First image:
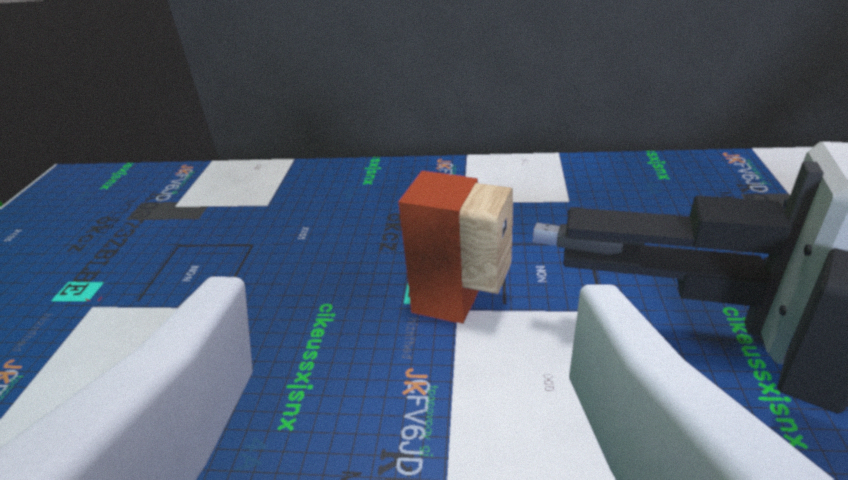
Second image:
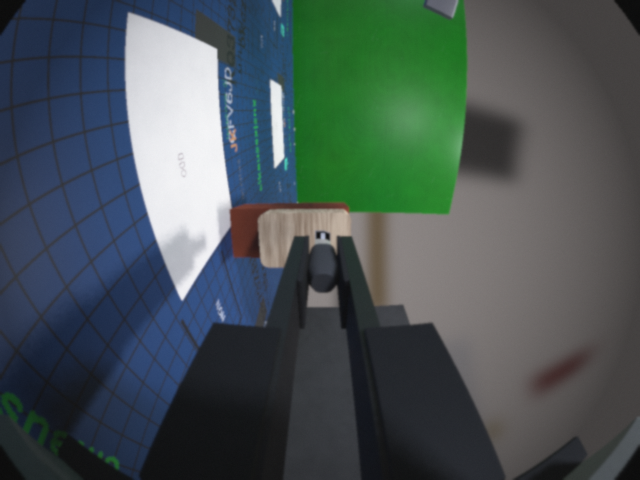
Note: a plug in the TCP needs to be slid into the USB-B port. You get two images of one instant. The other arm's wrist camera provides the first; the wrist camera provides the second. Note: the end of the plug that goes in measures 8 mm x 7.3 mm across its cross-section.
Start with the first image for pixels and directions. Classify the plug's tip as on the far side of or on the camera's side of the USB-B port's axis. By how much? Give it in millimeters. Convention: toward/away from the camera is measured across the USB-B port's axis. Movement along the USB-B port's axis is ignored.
0 mm
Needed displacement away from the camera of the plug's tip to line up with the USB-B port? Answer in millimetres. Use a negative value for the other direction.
0
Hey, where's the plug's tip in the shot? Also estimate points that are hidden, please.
(534, 231)
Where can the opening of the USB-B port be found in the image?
(504, 227)
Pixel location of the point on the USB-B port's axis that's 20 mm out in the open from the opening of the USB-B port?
(543, 233)
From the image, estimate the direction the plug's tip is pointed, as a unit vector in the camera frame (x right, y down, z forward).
[-0.93, -0.16, 0.33]
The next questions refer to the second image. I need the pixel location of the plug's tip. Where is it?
(322, 246)
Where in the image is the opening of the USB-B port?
(322, 238)
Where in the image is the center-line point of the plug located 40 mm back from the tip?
(323, 280)
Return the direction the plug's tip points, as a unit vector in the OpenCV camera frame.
[0.01, -0.25, 0.97]
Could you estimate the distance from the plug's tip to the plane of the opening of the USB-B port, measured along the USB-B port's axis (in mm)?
16 mm
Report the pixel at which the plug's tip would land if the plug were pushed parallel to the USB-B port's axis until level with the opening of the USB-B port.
(322, 238)
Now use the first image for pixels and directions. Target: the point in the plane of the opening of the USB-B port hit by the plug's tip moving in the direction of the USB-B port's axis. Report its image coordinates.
(504, 227)
